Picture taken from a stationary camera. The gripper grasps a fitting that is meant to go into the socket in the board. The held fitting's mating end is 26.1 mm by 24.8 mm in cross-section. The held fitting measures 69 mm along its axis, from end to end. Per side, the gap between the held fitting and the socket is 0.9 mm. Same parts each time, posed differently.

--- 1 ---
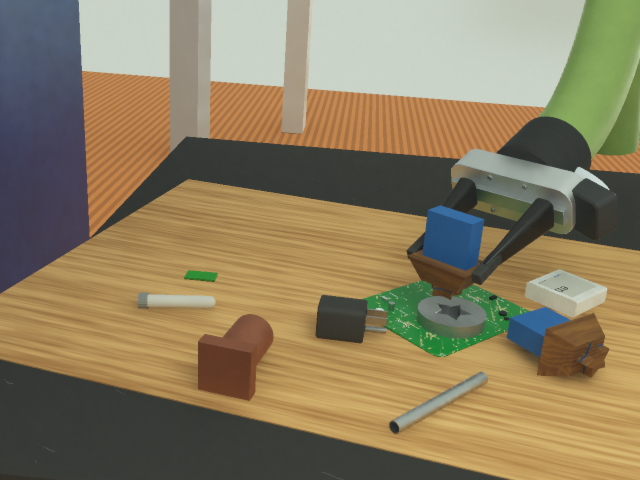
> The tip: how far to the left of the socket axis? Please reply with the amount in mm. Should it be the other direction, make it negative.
7.8

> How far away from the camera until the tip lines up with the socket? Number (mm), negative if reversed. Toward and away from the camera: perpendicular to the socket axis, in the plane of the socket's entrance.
-0.4
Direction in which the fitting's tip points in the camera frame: [-0.07, 0.93, 0.37]

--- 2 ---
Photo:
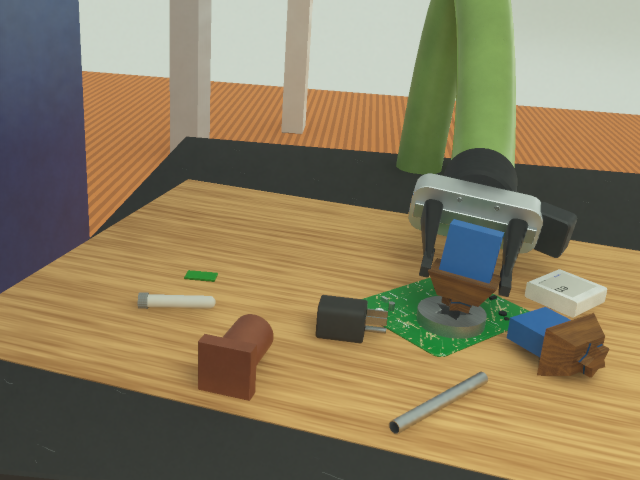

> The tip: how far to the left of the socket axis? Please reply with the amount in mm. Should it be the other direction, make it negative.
-3.5

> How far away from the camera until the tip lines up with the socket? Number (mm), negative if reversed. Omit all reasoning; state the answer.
4.5
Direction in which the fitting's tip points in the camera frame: [-0.18, 0.94, 0.30]

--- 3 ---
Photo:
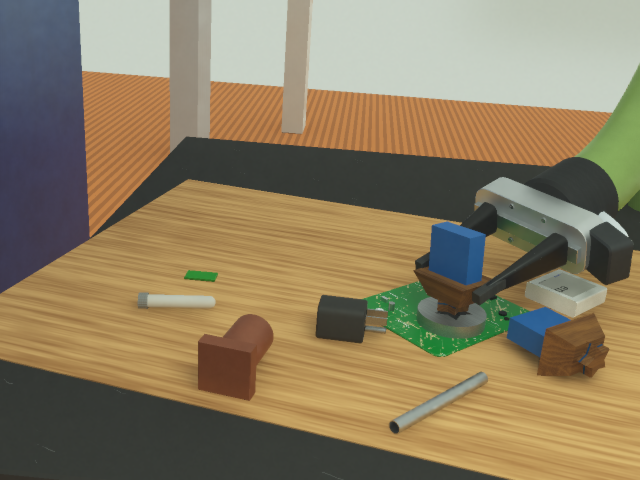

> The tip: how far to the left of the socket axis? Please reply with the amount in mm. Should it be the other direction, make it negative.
0.4

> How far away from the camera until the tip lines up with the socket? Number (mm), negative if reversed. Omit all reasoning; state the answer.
2.8
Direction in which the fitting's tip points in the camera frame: [-0.02, 0.95, 0.32]

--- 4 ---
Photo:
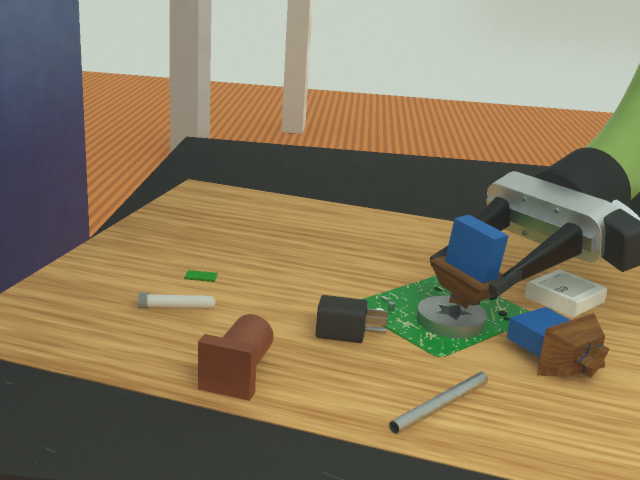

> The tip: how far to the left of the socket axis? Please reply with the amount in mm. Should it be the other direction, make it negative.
-7.7

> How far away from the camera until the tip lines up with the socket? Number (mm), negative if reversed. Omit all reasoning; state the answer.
-4.7
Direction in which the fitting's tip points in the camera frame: [-0.13, 0.89, 0.43]

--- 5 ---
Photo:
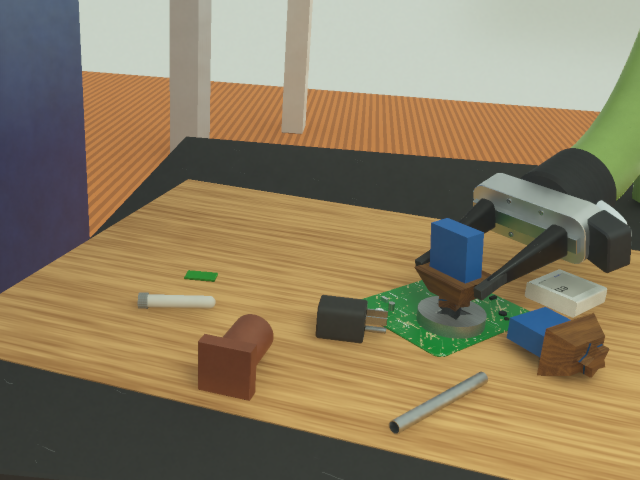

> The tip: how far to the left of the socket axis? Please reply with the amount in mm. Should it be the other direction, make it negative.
-0.4

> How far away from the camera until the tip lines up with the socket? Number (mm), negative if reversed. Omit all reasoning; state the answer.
-3.5
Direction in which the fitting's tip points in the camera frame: [0.02, 0.92, 0.38]

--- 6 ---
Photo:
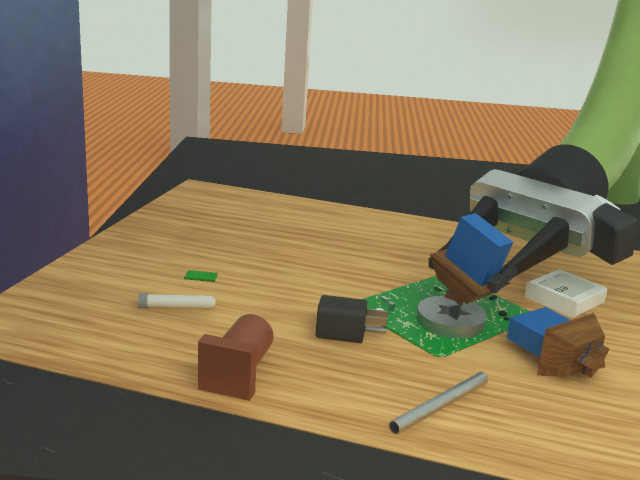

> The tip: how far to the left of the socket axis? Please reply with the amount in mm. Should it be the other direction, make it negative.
-2.9

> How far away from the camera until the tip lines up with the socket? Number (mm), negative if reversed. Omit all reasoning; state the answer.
-4.5
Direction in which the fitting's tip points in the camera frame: [-0.24, 0.81, 0.54]

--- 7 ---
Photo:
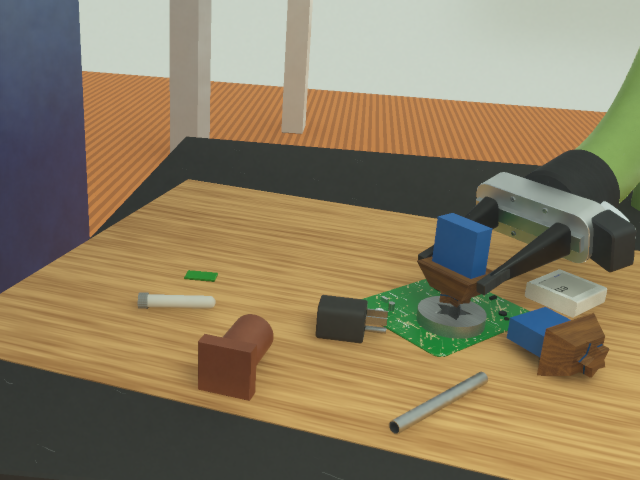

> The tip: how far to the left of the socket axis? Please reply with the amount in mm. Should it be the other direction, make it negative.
0.0

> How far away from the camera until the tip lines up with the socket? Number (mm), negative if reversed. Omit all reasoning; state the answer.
0.0
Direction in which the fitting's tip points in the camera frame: [-0.07, 0.93, 0.37]

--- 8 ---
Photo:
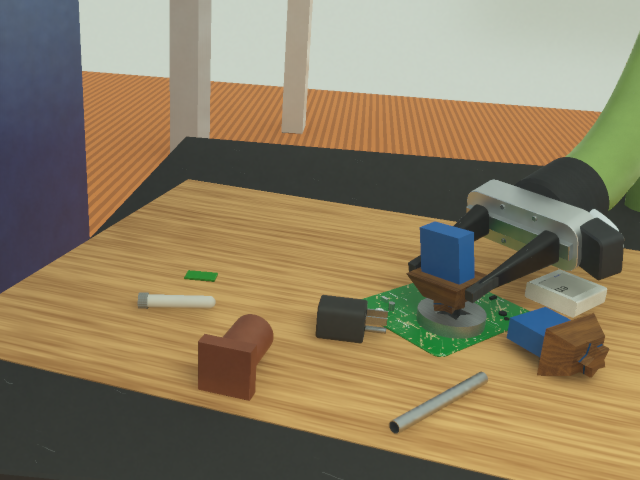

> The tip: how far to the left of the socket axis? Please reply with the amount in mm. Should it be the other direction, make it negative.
3.4
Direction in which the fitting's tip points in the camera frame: [0.08, 0.93, 0.35]
